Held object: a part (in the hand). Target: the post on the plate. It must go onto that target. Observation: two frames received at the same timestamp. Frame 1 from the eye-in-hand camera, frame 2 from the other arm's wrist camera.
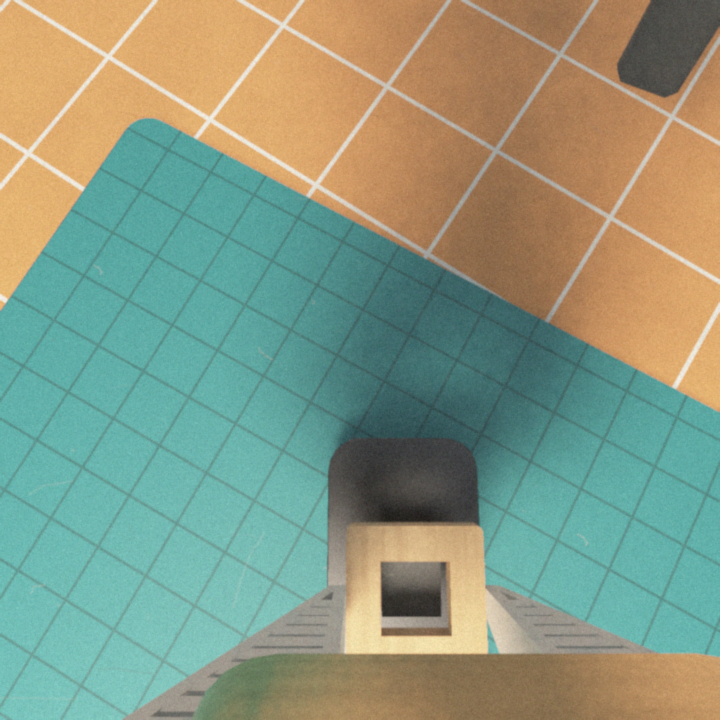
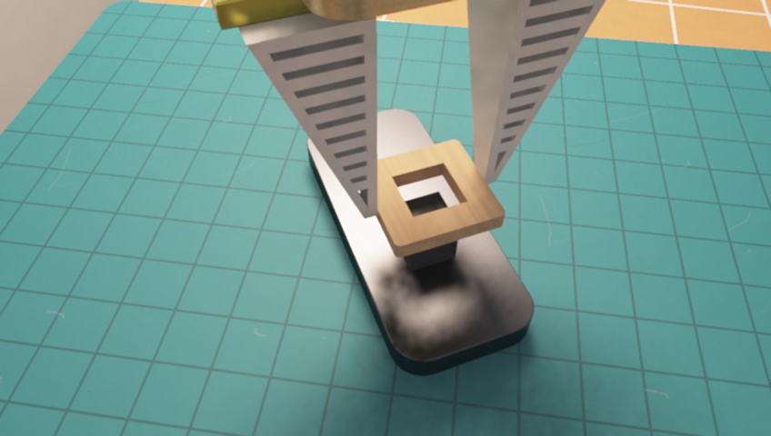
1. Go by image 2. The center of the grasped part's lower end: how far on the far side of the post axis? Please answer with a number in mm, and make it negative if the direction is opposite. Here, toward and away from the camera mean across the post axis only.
-0.3
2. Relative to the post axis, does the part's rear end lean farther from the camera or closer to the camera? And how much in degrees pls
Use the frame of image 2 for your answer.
0°
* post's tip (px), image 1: [411, 585]
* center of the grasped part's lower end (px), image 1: [413, 591]
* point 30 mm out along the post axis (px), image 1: [426, 627]
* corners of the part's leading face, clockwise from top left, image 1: [346, 522], [477, 522], [482, 664], [346, 663]
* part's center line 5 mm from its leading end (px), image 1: [415, 597]
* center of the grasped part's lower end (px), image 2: [428, 201]
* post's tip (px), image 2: [425, 215]
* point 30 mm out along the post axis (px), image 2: [431, 144]
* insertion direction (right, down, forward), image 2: [0.00, 0.65, 0.76]
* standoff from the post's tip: 6.8 mm
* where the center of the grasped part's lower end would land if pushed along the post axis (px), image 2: [426, 215]
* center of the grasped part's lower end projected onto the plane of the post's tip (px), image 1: [410, 583]
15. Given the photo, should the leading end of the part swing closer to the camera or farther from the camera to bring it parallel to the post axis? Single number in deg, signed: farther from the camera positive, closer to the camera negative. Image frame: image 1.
0
